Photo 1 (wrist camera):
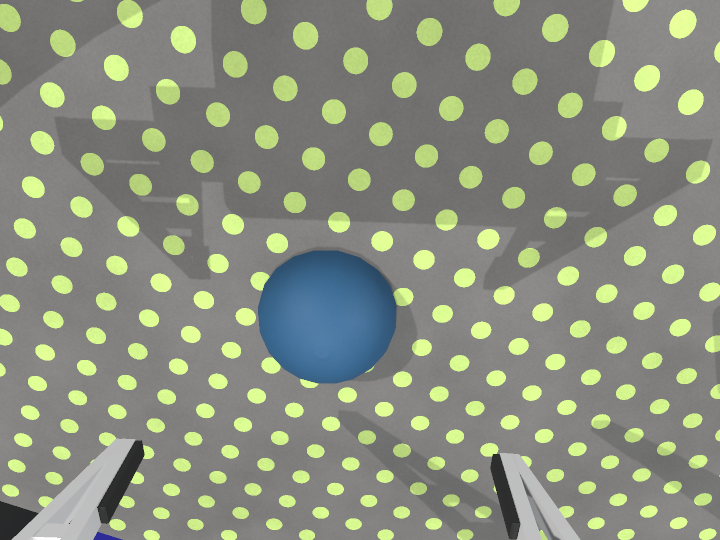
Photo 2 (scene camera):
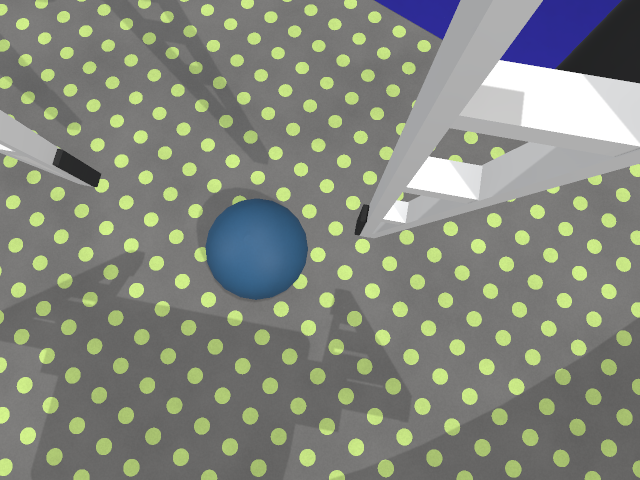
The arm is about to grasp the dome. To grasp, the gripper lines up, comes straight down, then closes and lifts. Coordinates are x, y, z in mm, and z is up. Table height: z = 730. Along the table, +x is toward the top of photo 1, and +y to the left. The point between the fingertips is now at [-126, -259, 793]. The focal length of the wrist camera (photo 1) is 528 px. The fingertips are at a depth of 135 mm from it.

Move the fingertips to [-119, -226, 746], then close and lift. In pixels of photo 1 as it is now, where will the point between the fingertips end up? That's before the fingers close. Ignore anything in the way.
[230, 331]

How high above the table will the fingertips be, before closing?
16 mm

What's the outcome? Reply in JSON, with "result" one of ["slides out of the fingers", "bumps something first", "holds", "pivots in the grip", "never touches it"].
{"result": "bumps something first"}

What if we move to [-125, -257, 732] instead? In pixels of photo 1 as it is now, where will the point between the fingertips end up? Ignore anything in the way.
[328, 326]

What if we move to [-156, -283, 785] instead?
[407, 513]

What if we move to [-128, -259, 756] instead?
[328, 373]

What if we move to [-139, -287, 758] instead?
[416, 406]

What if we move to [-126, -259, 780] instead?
[321, 419]
